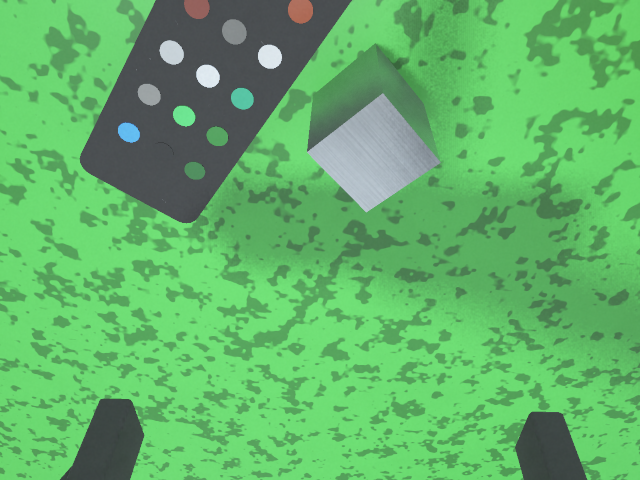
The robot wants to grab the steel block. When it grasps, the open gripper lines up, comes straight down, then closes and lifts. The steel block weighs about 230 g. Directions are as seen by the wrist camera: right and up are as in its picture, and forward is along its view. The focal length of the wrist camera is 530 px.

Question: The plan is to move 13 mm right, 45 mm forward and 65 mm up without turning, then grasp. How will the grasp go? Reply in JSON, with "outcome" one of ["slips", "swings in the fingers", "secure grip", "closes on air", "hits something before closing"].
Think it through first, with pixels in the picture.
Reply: Open fingertips: [227, 172] and [508, 178]
Their height above the table: 24 mm
Way in: clear.
The fingers overlap it by 16 mm from their tips.
They meet a corner or a slope.
That's too steep for friction to hold.
Answer: {"outcome": "slips"}
